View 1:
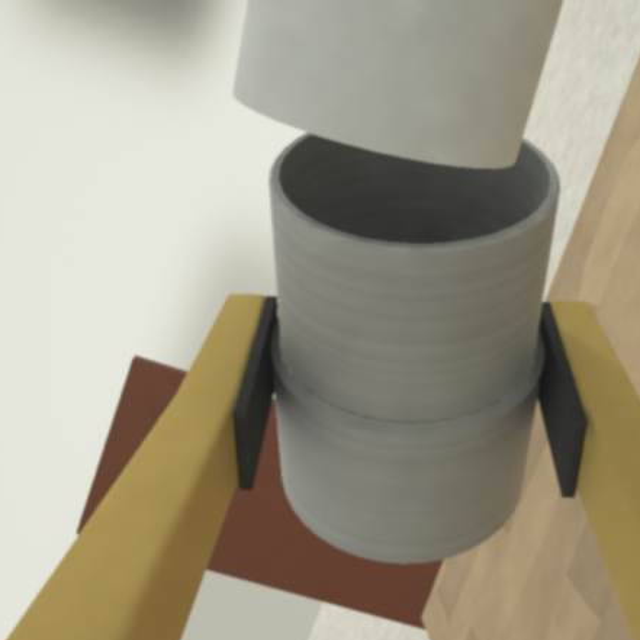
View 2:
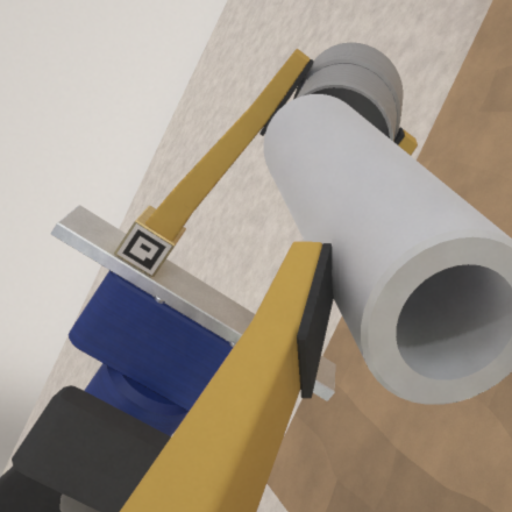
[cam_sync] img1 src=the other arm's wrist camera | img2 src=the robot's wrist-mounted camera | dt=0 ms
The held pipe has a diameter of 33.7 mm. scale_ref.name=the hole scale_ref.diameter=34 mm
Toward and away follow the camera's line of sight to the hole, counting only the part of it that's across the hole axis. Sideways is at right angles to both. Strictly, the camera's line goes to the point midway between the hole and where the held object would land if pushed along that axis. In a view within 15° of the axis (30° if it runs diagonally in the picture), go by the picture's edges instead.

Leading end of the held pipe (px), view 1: [375, 124]
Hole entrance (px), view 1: [414, 171]
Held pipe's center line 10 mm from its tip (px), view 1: [396, 35]
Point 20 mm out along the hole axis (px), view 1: [420, 8]
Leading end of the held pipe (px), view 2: [316, 147]
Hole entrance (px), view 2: [338, 139]
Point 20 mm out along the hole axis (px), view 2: [330, 161]
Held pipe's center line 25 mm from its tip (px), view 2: [333, 168]
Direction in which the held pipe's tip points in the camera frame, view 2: [-0.29, -0.41, 0.87]
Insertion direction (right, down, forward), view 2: [0.05, -0.51, 0.86]
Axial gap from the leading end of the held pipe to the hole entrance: 8.0 mm
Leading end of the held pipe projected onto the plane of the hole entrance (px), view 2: [319, 139]
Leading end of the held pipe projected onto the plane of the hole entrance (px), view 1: [375, 185]
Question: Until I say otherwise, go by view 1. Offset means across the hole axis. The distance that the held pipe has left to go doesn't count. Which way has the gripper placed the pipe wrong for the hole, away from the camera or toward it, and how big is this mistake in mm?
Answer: Toward the camera, 3.8 mm.
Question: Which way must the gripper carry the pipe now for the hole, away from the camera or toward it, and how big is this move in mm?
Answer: Away from the camera, 3.8 mm.
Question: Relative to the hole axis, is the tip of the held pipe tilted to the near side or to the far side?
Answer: Near side
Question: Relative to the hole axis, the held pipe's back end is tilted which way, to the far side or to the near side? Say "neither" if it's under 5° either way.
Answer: Far side
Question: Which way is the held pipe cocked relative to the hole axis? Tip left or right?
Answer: Left
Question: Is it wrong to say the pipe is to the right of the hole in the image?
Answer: Yes
